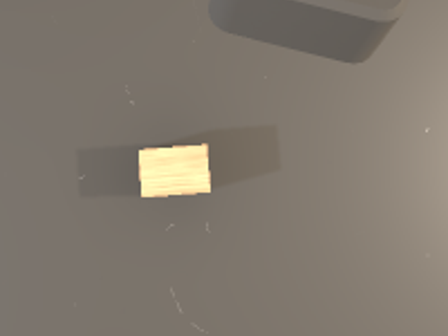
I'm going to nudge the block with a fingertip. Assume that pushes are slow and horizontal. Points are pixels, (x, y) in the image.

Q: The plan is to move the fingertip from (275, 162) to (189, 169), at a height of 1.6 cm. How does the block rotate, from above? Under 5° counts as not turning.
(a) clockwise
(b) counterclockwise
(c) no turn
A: c
